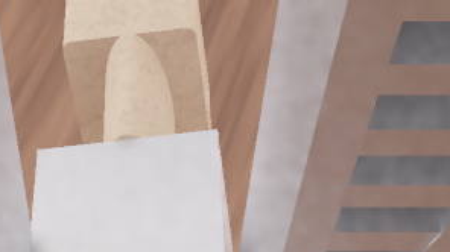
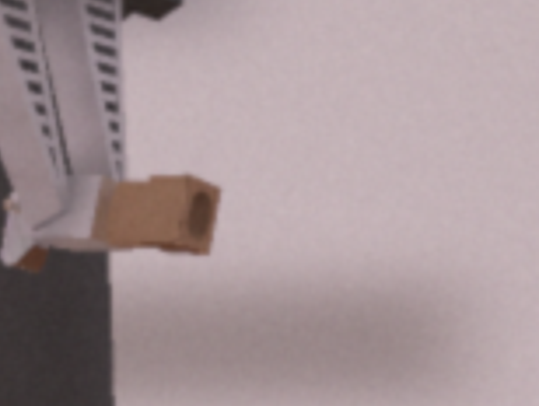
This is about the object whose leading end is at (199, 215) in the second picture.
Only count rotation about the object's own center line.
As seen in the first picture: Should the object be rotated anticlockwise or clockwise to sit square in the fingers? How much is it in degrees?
8 degrees clockwise
